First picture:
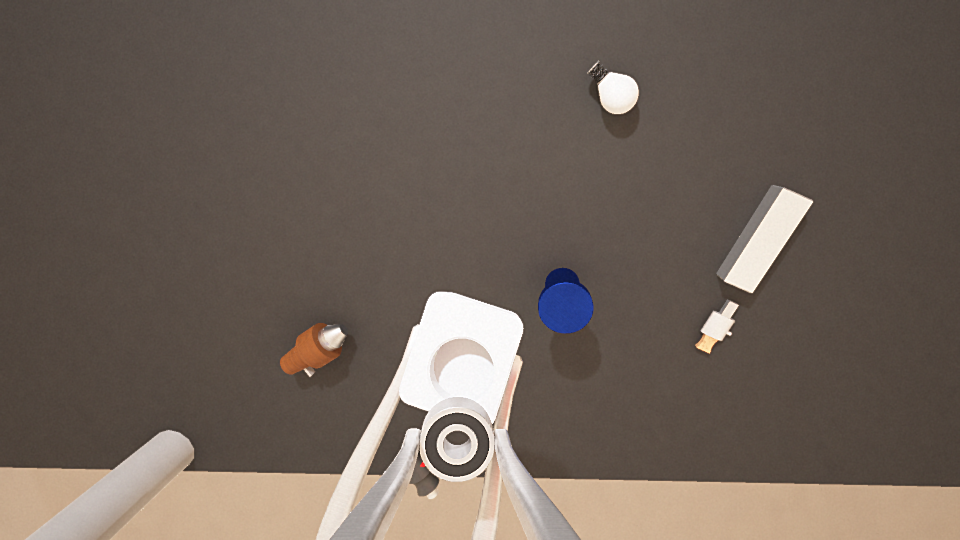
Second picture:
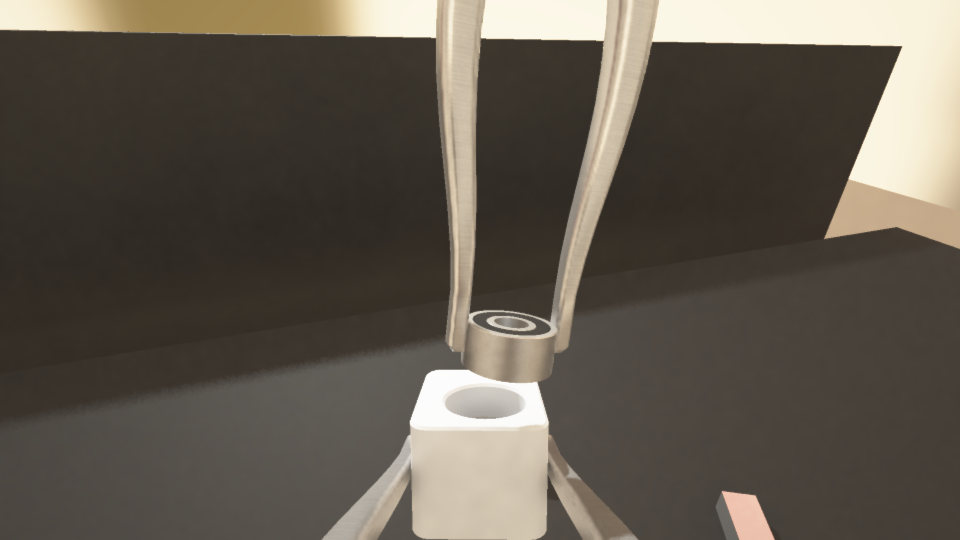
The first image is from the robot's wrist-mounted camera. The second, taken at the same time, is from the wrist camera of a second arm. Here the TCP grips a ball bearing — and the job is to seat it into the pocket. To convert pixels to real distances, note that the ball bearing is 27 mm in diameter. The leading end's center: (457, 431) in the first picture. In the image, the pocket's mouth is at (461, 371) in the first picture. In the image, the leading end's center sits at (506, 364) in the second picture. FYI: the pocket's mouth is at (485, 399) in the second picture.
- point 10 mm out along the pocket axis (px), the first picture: (459, 375)
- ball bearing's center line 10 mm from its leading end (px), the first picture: (457, 441)
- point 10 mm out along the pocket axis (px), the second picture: (485, 371)
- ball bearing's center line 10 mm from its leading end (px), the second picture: (510, 331)
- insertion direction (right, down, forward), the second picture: [0.00, 0.99, 0.14]
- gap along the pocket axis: 19 mm
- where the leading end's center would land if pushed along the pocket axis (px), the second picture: (505, 425)
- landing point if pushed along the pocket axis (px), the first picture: (462, 418)
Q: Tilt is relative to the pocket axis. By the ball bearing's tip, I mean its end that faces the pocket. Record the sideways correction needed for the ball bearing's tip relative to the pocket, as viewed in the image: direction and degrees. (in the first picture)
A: Right, 5.6°
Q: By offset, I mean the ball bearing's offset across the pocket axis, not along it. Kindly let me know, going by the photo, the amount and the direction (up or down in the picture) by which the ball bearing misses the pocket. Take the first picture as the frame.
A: Down, 20 mm
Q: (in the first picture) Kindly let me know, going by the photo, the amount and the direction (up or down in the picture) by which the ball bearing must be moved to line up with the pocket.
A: Up, 20 mm
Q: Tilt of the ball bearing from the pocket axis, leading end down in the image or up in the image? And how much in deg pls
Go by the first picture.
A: 3.7° up
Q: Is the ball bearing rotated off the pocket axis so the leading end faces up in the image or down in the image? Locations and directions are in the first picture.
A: up
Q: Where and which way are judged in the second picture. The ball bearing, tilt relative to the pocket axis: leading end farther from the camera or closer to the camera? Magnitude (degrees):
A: 1.7° farther
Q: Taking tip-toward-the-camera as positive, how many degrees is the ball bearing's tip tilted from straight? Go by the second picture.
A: -1.7 degrees
